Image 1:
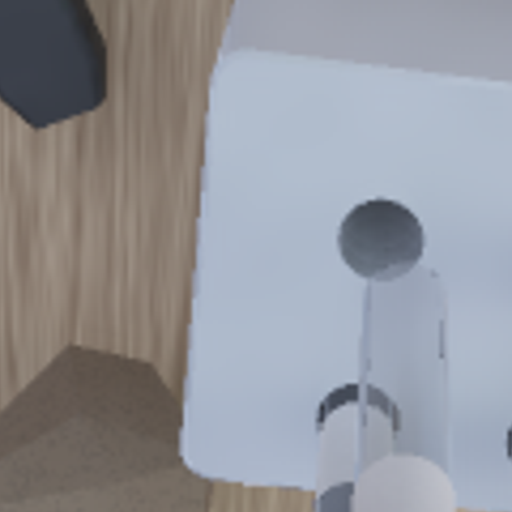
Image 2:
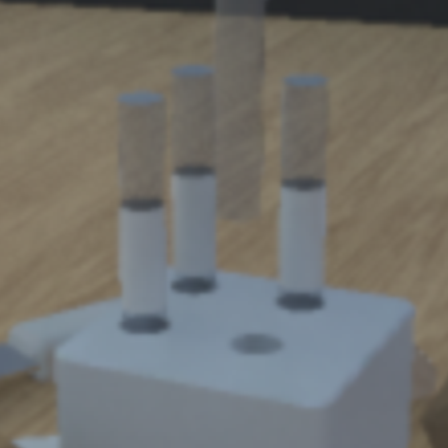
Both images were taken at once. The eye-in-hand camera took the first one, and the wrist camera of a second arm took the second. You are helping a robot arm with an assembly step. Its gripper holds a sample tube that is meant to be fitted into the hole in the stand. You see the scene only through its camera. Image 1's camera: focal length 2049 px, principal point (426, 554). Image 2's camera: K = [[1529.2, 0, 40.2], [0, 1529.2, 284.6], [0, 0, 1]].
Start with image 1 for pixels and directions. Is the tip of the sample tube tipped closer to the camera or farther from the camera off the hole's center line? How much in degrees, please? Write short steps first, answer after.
Tip at (405, 297)
30 mm back along its center line: (404, 439)
If it were straight, that would be at (404, 424)
The difference has a component of 14.9 px farther from the camera
At about 10.1 px/mm, that's 14.9 / 10.1 = 1.5 mm
Its rear end leans asin(1.5 / 30) = 3° that way, so its tip points closer to the camera
Answer: 3 degrees closer
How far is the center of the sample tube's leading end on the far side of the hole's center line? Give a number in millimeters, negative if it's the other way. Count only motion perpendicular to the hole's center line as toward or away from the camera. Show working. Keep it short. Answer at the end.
Image 1: tip at (405, 297), hole at (381, 240)
Image 2: tip at (236, 215), hole at (256, 344)
Let g be the gap along the axis, d the offset away from image 1's camera, and s the offset to the right in image 1
s ≈ 2.8 mm
In image 1 it looks 5.6 mm out along the axis: 0.35 g + 0.94 d - 0.02 s = 5.6
In image 2 it looks 22.8 mm out along the axis: 0.92 g + 0.38 d + 0.11 s = 22.8
Solving: g = 26.0 mm, d = -3.6 mm
Answer: -3.6
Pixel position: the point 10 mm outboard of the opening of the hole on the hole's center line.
(379, 272)
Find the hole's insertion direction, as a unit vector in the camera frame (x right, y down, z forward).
[-0.01, -0.49, 0.87]
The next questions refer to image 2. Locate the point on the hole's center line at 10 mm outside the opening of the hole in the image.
(256, 293)
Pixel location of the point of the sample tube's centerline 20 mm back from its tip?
(238, 104)
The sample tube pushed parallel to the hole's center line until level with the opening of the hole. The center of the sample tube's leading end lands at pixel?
(235, 349)
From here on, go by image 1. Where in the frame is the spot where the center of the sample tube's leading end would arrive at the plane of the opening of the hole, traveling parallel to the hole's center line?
(406, 210)
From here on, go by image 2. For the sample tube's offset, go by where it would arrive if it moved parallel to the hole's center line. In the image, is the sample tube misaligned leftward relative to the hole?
Yes
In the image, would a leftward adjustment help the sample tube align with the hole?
No
